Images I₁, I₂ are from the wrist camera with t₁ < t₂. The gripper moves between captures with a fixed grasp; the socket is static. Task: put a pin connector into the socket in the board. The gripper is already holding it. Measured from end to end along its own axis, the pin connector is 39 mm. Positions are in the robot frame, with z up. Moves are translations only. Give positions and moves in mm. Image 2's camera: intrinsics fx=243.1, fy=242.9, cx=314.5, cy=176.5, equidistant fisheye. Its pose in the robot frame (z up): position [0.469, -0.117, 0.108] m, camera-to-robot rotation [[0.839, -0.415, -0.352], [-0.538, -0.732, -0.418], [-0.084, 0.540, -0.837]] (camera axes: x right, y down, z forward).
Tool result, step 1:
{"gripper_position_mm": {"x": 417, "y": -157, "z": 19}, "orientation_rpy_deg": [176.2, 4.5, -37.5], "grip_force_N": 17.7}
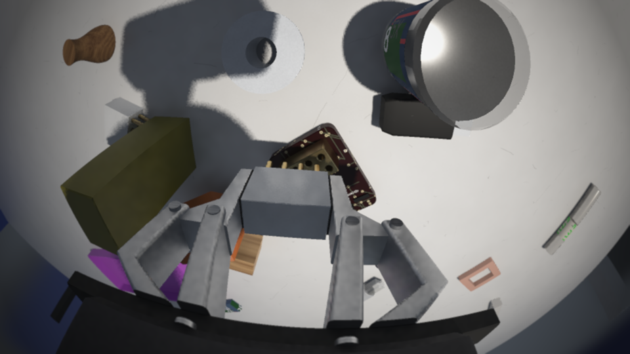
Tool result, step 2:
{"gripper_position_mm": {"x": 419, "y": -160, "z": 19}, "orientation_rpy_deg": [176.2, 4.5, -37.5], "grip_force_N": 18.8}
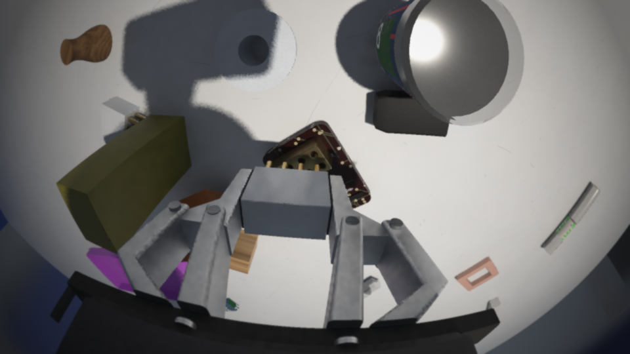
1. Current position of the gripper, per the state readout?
{"x": 419, "y": -160, "z": 19}
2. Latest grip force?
18.8 N
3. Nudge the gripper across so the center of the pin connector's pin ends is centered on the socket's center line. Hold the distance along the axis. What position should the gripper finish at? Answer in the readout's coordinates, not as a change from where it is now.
{"x": 419, "y": -164, "z": 19}
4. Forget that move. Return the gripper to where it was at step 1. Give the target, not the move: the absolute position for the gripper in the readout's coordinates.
{"x": 417, "y": -157, "z": 19}
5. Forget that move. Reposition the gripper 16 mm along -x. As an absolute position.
{"x": 403, "y": -160, "z": 19}
